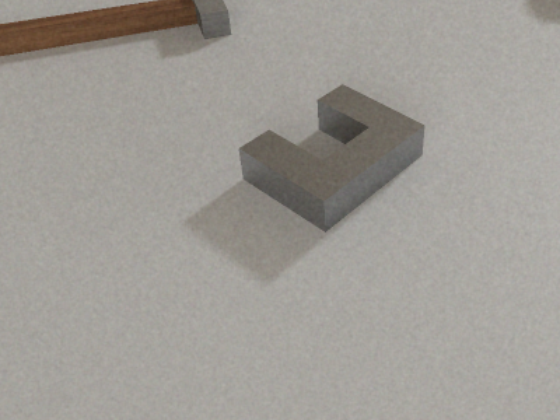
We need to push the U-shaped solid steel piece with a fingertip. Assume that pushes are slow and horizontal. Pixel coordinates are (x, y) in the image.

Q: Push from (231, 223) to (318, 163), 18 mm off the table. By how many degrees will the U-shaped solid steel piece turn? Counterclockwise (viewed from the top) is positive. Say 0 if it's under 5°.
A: 0
